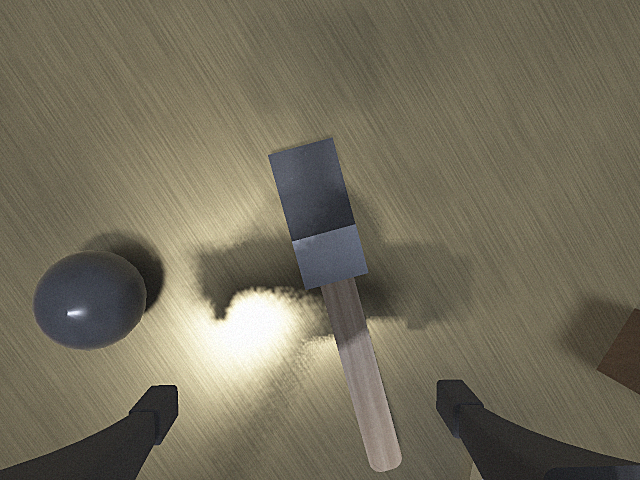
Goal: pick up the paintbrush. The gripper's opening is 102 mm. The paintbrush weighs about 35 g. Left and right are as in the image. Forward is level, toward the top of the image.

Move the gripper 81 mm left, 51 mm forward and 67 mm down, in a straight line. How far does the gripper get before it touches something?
About 40 mm
